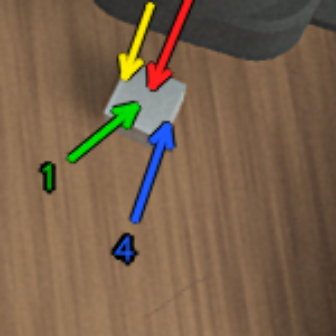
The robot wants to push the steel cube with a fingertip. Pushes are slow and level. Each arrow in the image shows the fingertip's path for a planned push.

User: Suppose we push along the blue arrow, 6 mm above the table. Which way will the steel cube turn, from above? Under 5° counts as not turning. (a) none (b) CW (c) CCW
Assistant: c
